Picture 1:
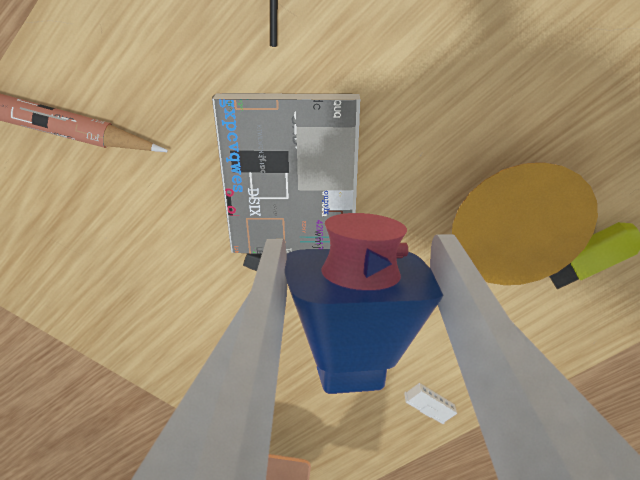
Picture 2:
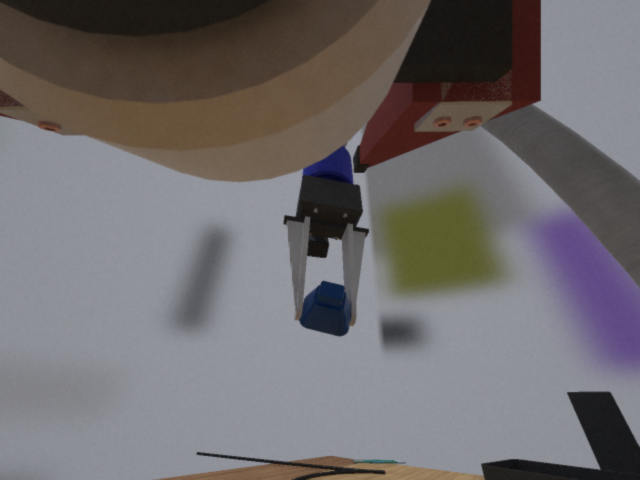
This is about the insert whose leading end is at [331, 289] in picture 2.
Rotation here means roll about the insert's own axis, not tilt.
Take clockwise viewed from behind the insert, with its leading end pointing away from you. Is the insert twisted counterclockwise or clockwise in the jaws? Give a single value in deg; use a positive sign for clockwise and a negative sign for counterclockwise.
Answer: -11

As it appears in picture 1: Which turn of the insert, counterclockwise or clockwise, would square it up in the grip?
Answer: clockwise

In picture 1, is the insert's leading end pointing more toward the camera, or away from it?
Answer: away
